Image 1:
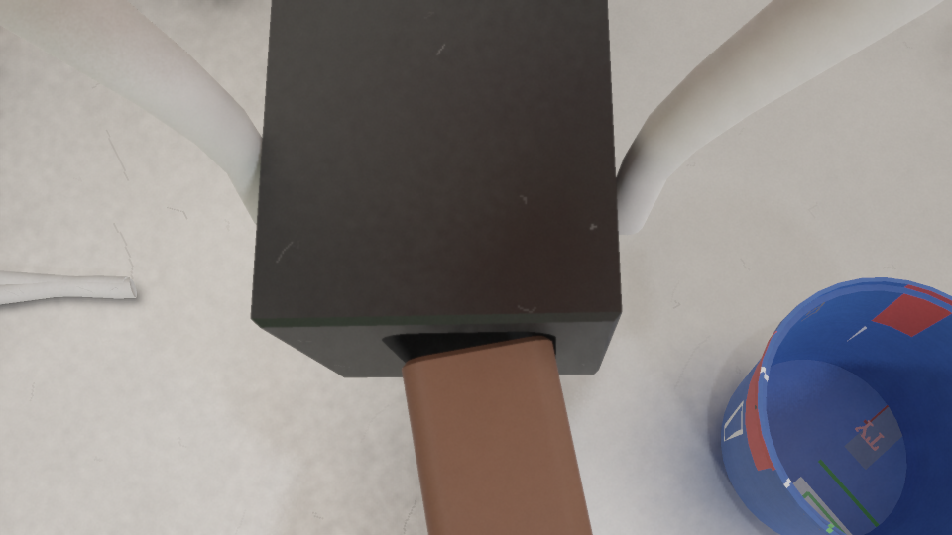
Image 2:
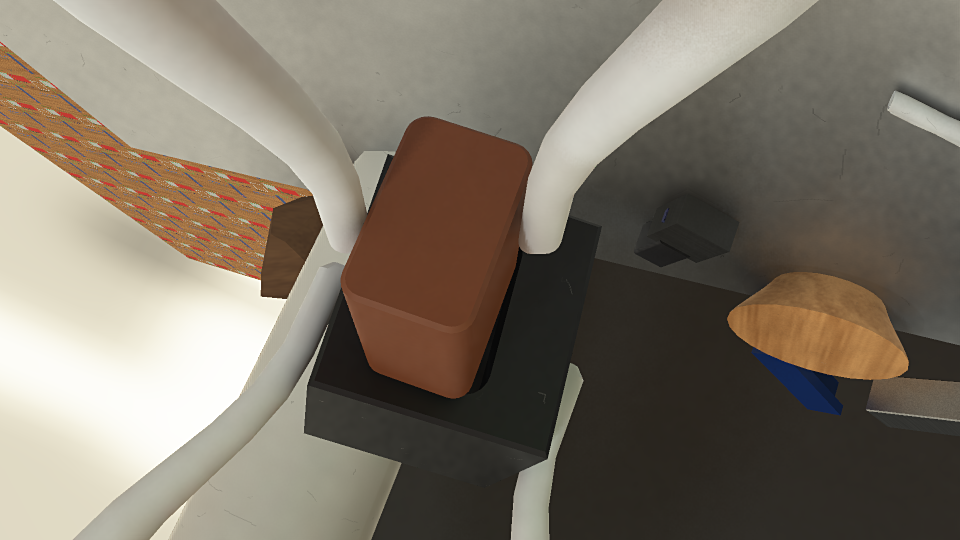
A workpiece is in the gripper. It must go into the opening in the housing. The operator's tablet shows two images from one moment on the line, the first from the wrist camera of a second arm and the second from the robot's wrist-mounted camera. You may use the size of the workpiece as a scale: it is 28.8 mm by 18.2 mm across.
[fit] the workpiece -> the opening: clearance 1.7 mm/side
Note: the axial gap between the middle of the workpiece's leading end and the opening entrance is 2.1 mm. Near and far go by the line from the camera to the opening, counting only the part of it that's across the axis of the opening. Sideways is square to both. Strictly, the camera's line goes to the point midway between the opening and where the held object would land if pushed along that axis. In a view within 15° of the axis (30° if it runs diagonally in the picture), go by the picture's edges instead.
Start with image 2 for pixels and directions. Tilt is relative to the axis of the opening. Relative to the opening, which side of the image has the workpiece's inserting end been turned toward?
Right
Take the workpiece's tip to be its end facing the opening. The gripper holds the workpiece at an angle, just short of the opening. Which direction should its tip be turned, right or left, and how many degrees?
Left, 10 degrees
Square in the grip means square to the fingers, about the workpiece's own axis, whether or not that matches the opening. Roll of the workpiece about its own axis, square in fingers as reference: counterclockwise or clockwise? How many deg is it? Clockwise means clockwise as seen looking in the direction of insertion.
20° clockwise
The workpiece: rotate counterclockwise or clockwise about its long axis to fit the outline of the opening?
counterclockwise
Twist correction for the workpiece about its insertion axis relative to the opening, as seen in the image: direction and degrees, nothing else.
counterclockwise 5°
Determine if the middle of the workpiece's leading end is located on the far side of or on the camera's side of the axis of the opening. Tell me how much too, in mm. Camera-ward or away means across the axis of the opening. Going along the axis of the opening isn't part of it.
3 mm to the camera's side
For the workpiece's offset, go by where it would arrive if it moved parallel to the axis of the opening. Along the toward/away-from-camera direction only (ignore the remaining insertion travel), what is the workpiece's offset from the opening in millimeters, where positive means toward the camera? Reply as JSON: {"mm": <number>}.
{"mm": 3}
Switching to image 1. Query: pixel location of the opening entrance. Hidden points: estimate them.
[476, 354]
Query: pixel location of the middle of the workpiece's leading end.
[476, 366]
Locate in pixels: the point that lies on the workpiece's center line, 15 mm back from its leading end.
[497, 481]
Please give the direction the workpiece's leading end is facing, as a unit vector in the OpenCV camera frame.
[-0.18, -0.95, 0.27]
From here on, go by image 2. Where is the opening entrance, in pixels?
[448, 295]
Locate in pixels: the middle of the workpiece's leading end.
[443, 308]
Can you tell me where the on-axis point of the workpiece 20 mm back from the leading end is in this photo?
[441, 264]
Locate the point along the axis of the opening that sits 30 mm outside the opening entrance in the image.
[482, 232]
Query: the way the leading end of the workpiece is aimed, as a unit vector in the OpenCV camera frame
[-0.02, 0.37, 0.93]
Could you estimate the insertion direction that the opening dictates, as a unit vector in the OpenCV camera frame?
[-0.20, 0.32, 0.93]
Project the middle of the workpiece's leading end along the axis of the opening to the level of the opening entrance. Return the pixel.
[441, 311]
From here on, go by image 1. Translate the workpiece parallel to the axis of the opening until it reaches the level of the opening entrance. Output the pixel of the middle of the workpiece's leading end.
[476, 350]
